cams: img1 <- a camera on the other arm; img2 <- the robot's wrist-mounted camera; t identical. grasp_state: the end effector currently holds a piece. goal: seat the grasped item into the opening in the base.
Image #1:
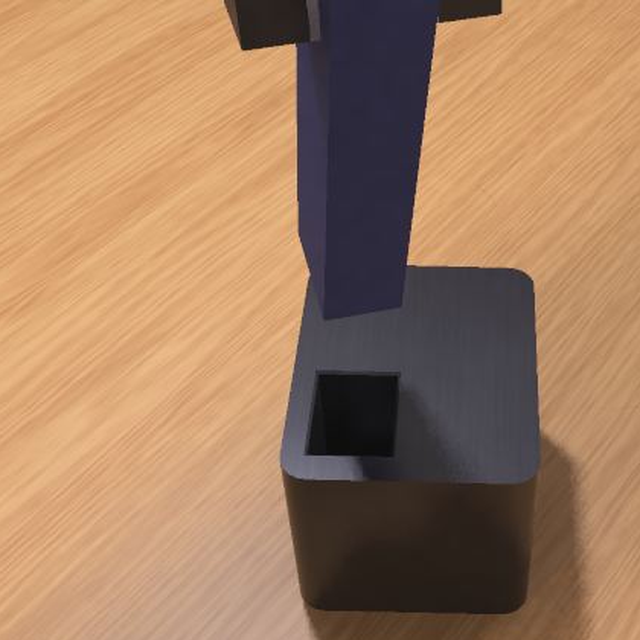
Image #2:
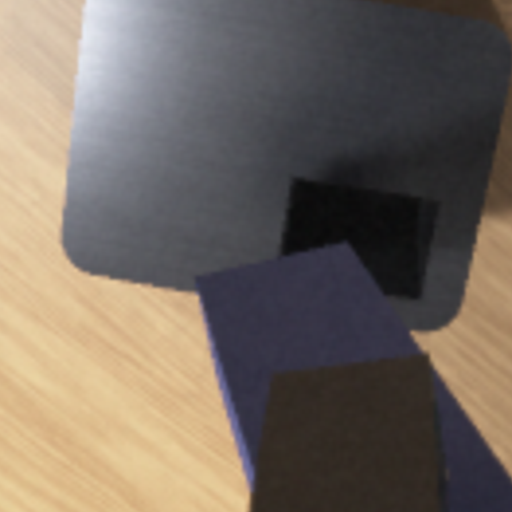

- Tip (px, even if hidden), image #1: (349, 271)
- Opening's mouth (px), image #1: (353, 412)
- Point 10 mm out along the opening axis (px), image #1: (351, 386)
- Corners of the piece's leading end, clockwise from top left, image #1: (301, 236), (371, 225), (397, 307), (325, 319)
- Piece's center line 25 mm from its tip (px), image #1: (352, 208)
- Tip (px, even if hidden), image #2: (280, 309)
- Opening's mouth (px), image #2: (358, 241)
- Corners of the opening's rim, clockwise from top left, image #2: (294, 179), (440, 204), (420, 301), (278, 278)
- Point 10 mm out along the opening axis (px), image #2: (357, 260)
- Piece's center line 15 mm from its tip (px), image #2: (294, 339)
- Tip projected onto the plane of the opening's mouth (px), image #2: (294, 232)
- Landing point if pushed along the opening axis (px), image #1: (356, 377)

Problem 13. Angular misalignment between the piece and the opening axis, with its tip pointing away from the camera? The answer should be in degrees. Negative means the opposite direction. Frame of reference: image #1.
14

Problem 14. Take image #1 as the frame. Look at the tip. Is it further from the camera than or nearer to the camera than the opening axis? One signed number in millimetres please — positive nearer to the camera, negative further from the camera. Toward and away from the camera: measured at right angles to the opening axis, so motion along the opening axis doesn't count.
-13.6

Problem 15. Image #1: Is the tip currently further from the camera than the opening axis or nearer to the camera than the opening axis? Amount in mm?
13.6 mm further

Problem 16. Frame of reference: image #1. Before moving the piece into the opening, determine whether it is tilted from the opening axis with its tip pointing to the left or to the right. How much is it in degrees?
4 degrees left

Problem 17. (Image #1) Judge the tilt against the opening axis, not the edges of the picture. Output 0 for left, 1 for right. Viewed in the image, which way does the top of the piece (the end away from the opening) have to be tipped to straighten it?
0

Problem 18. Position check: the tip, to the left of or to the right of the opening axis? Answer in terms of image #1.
Right

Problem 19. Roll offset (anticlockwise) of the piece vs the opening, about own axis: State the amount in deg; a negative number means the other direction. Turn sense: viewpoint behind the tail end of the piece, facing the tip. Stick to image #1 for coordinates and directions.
19

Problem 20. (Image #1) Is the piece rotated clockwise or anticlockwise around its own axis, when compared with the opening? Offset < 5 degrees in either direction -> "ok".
Anticlockwise

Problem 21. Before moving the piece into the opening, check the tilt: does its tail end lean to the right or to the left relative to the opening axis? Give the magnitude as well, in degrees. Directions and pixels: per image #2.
13 degrees right
